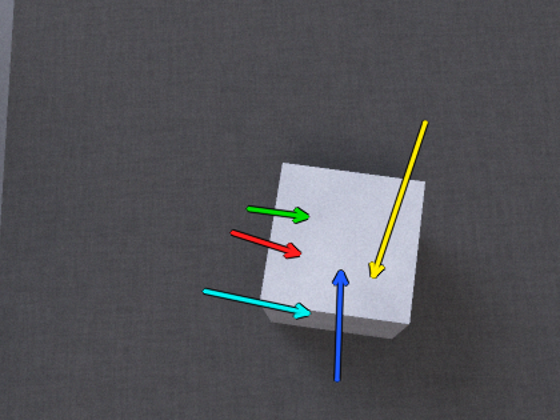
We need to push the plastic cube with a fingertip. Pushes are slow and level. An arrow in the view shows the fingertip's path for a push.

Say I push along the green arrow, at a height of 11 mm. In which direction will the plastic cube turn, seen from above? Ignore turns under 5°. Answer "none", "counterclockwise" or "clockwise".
clockwise

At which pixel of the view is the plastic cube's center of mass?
(341, 257)

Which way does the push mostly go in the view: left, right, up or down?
right

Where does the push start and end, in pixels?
From (248, 208) to (306, 216)
